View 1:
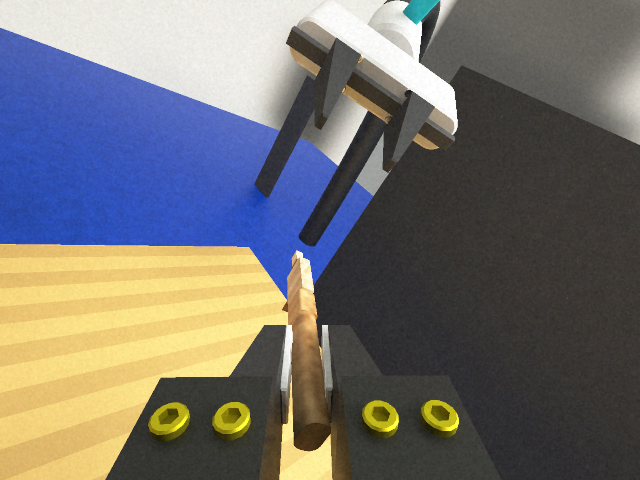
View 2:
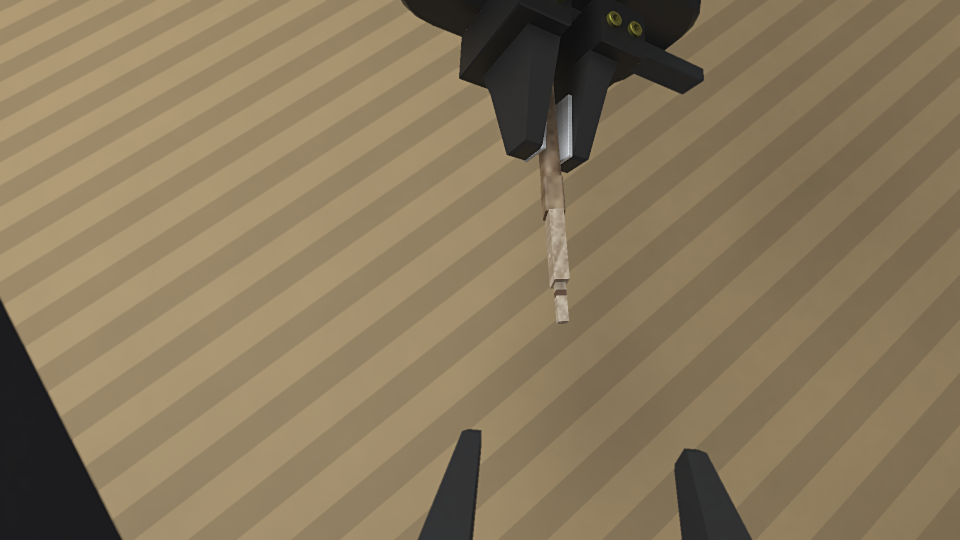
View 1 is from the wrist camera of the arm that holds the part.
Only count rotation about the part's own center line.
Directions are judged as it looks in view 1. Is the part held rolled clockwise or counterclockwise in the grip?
clockwise
